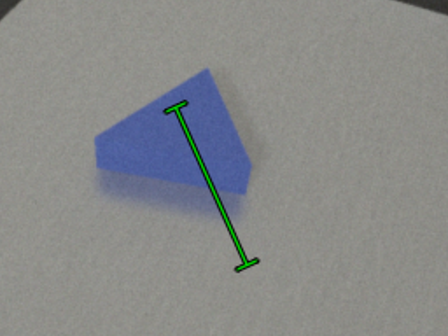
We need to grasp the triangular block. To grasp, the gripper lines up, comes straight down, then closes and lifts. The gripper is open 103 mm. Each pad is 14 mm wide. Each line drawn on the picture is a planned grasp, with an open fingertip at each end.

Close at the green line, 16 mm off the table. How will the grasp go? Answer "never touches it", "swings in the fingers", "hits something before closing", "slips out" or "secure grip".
hits something before closing
